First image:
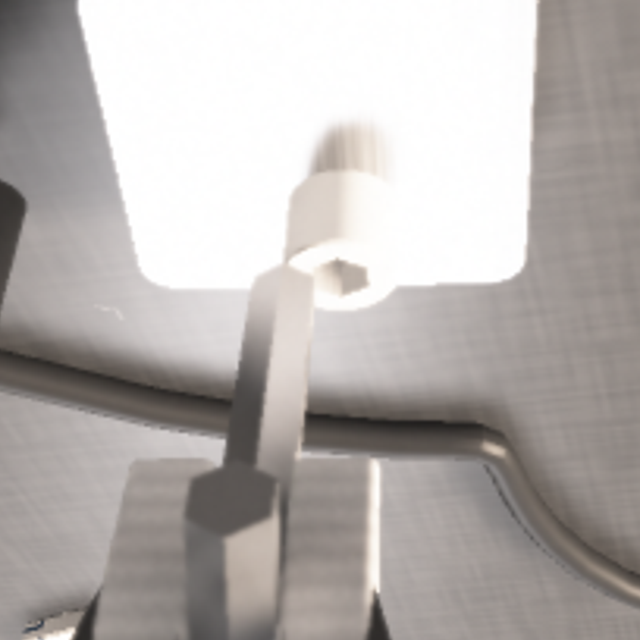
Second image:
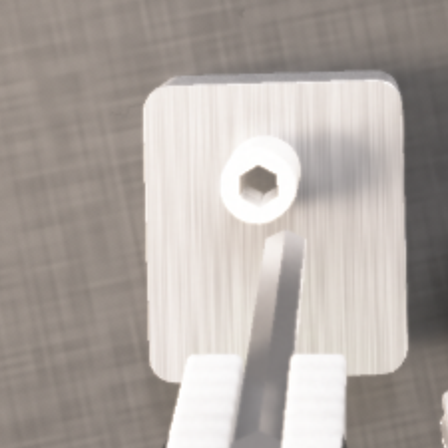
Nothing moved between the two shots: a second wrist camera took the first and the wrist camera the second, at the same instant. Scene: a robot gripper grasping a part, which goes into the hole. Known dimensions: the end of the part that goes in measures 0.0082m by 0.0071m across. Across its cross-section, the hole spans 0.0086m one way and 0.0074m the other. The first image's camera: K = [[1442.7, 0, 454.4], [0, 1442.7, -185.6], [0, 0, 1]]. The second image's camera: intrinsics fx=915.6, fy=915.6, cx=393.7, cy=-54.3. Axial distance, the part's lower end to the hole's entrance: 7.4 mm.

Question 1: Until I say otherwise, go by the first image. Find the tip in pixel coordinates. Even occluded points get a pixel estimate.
(284, 288)
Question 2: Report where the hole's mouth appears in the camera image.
(339, 278)
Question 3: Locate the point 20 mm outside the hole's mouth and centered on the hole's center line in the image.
(331, 431)
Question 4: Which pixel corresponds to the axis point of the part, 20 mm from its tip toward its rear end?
(268, 411)
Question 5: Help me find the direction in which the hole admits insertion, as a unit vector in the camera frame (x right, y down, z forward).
[-0.02, -0.62, 0.78]
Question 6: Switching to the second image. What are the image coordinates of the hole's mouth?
(258, 186)
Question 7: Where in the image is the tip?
(286, 246)
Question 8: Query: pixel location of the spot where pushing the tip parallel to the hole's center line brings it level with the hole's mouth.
(289, 233)
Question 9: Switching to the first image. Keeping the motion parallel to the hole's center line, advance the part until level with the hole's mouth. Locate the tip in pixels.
(289, 234)
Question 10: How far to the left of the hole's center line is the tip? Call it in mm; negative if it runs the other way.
6.5
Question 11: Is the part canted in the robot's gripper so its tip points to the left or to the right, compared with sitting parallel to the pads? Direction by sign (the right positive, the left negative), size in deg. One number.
0
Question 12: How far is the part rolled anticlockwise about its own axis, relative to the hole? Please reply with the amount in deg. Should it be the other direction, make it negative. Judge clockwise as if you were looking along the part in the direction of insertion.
-2
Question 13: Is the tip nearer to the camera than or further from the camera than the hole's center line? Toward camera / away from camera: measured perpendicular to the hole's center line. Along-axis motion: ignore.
Nearer
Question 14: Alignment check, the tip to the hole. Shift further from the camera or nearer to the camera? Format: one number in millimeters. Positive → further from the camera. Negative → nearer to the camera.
8.6
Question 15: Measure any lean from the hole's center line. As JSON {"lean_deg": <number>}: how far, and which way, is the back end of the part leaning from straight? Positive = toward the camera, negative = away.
{"lean_deg": 19}
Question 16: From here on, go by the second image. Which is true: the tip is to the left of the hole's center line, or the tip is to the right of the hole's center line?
Right
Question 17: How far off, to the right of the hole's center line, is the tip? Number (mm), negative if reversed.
8.3
